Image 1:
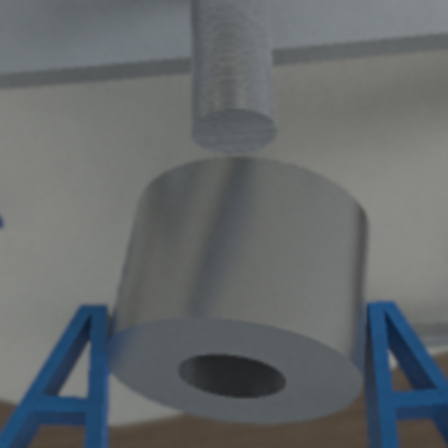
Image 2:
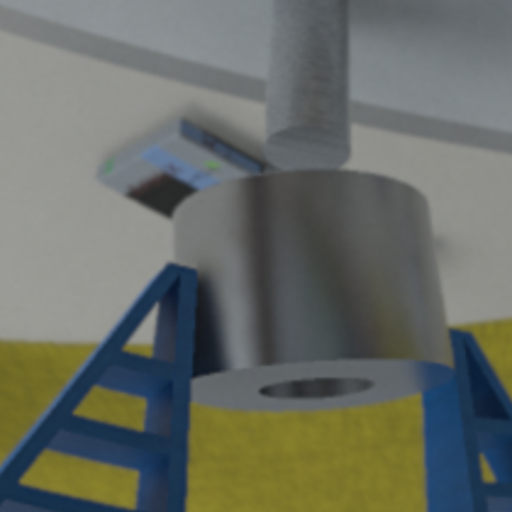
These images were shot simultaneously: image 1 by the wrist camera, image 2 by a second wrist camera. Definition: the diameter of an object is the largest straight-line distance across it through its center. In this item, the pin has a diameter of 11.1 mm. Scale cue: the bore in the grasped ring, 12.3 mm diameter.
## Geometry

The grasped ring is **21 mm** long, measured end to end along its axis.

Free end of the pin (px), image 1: (234,132)
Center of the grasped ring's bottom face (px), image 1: (252,226)
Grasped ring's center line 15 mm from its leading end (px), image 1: (237,334)
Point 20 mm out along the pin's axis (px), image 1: (238,276)
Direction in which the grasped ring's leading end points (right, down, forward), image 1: [0.16, -0.70, 0.70]
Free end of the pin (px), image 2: (307,151)
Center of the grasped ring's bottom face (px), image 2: (301,218)
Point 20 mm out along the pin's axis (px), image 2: (305,291)
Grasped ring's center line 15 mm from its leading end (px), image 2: (312,341)
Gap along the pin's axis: 12.1 mm
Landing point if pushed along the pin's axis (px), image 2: (302,135)
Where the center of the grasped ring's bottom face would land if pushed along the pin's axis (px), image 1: (249,144)
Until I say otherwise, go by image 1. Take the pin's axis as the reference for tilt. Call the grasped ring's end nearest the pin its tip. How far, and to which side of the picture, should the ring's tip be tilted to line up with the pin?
8° to the left
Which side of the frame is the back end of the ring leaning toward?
Left
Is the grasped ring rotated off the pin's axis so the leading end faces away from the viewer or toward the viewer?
Away
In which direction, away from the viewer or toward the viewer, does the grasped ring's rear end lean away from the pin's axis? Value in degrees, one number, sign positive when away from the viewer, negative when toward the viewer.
-7
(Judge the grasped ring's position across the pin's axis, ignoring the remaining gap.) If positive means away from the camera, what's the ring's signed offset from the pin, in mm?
+3.1 mm
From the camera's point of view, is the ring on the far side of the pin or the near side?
The far side
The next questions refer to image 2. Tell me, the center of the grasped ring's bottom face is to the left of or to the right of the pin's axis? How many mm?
0.6 mm left
